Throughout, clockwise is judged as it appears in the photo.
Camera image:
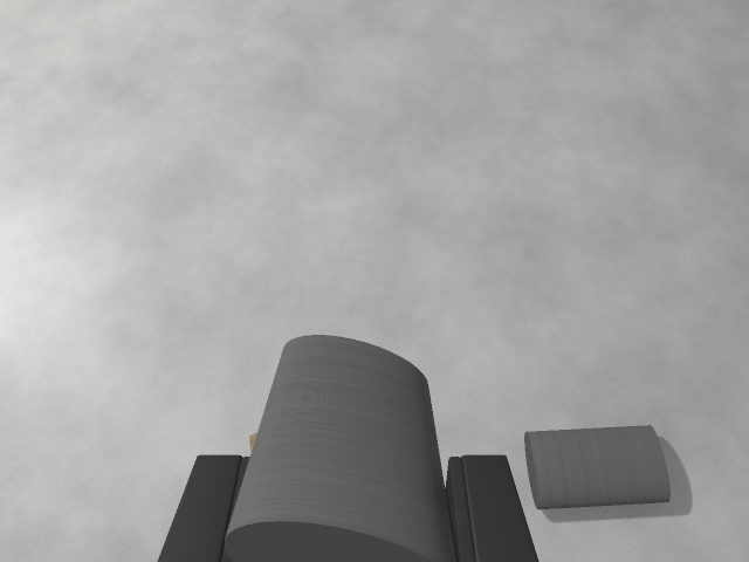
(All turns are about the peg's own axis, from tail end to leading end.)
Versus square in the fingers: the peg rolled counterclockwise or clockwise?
Clockwise
